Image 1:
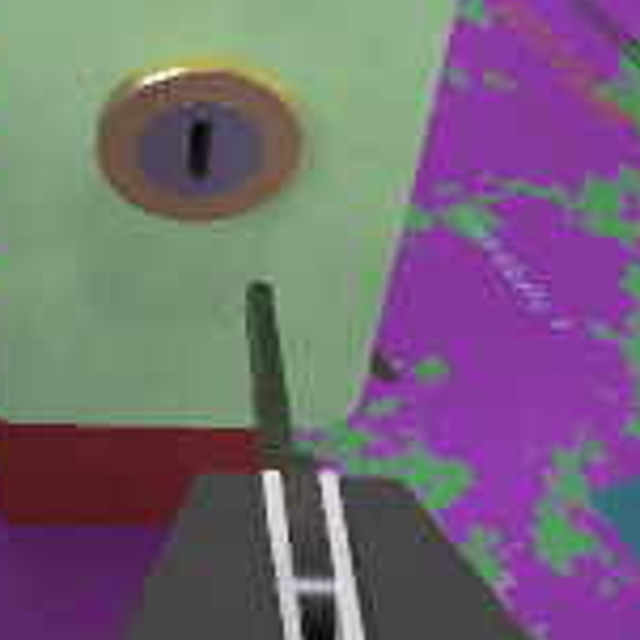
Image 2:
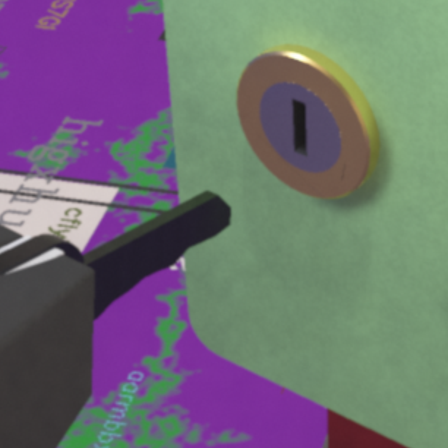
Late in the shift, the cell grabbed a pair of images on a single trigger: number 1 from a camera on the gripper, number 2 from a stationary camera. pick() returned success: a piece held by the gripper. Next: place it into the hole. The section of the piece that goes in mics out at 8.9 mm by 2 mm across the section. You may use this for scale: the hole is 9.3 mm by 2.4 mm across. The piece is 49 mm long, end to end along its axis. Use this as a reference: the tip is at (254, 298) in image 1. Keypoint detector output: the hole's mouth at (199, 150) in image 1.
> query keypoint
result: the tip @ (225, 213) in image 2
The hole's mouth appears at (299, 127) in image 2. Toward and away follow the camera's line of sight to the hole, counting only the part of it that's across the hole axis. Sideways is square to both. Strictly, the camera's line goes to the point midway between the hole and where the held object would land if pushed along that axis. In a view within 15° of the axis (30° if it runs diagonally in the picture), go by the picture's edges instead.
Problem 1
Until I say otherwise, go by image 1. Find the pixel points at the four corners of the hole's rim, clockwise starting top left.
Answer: (192, 120), (213, 120), (207, 180), (186, 179)
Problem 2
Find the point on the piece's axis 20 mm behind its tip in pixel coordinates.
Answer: (272, 432)
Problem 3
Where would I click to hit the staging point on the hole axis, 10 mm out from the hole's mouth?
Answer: (204, 210)
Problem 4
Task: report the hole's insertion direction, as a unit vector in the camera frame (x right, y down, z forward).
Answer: [0.01, -0.69, 0.72]
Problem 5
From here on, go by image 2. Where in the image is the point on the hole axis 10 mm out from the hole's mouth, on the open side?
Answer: (258, 159)
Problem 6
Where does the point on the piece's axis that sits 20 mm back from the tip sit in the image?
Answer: (125, 268)
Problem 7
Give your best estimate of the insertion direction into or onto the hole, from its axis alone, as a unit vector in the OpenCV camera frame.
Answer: [0.61, -0.44, 0.66]
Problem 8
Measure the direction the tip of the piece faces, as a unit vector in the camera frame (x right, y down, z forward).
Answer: [0.62, -0.29, 0.73]
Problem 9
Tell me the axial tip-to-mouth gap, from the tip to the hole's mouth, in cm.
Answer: 2.33 cm
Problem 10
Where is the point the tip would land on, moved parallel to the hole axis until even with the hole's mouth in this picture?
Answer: (325, 135)
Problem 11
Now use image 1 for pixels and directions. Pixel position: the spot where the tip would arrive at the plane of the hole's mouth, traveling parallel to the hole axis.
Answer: (239, 149)
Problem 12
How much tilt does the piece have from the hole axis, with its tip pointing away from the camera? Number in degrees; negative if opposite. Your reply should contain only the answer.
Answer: 9.5
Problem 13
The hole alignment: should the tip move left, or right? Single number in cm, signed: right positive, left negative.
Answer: -0.45
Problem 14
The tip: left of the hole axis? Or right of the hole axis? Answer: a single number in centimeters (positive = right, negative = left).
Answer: 0.45
